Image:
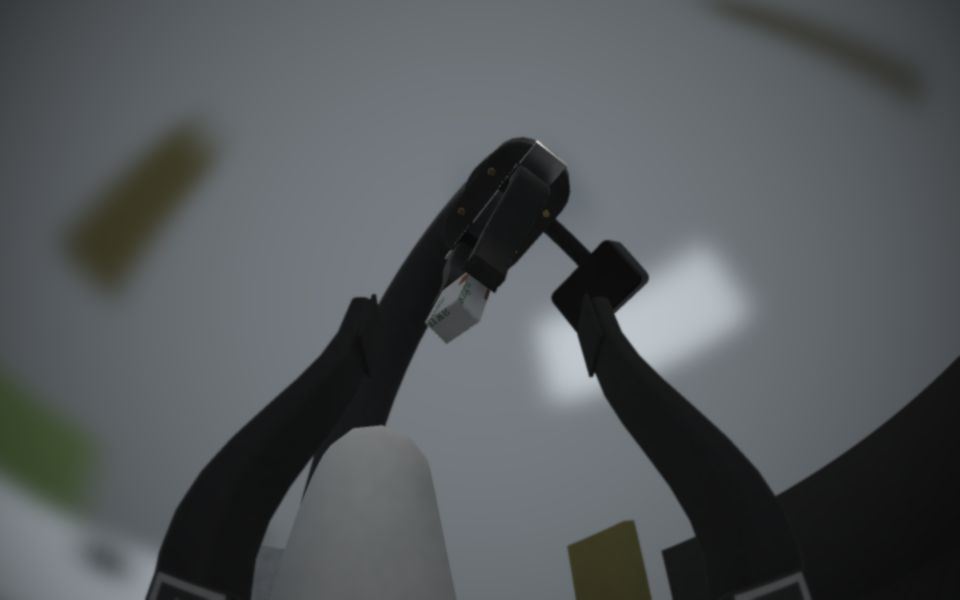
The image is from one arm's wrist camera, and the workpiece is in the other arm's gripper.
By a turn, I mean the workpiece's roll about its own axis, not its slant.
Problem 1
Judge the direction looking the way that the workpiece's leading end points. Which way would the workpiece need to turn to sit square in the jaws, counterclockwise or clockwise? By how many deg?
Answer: clockwise, 12 deg
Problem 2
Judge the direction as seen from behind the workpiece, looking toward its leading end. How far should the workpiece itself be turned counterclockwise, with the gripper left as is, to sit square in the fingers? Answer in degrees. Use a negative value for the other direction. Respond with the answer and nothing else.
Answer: -12
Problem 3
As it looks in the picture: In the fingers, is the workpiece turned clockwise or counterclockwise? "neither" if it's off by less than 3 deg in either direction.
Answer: clockwise
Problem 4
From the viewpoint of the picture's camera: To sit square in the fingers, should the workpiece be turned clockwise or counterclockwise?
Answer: counterclockwise
